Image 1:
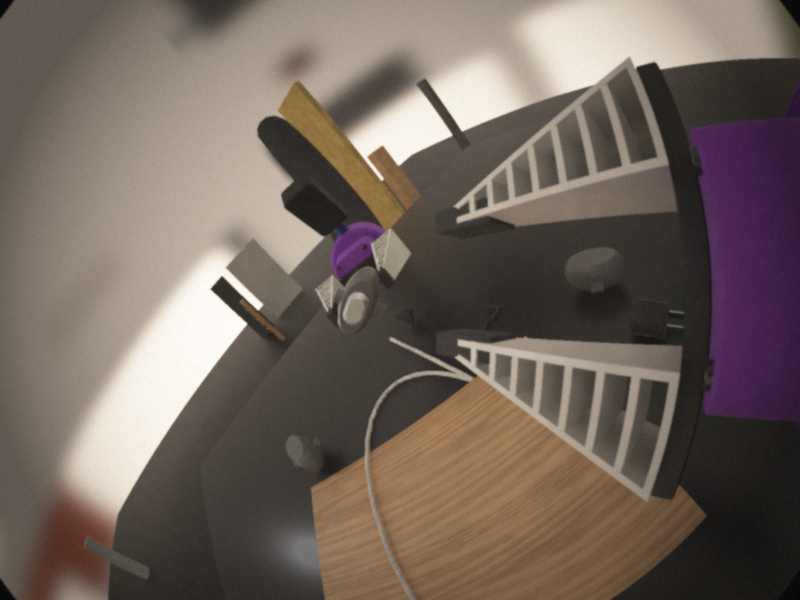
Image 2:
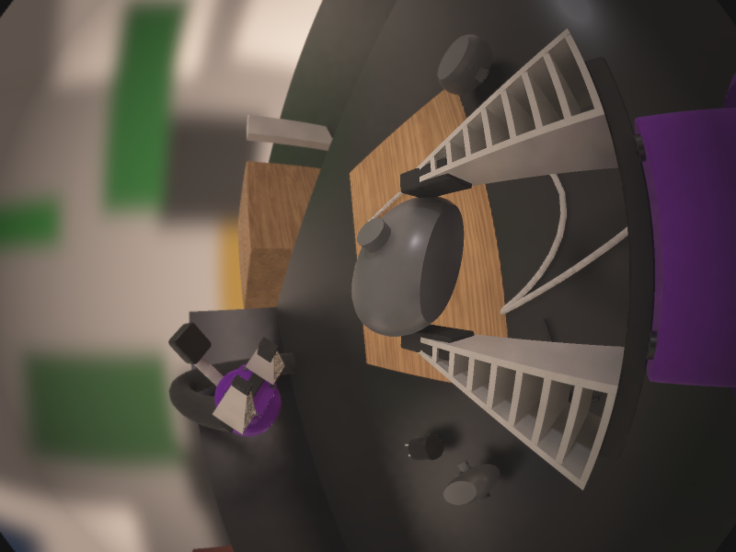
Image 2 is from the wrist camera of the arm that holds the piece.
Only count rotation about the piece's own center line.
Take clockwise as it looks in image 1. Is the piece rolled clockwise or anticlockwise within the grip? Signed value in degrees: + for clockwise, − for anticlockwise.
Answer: -31
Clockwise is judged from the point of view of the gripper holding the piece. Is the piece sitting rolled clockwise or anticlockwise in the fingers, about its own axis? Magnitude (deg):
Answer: clockwise, 31 deg
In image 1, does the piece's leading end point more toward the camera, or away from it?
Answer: toward
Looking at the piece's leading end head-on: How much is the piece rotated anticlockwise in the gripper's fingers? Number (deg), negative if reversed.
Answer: +31
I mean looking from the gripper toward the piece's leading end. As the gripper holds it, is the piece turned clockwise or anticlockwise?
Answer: clockwise
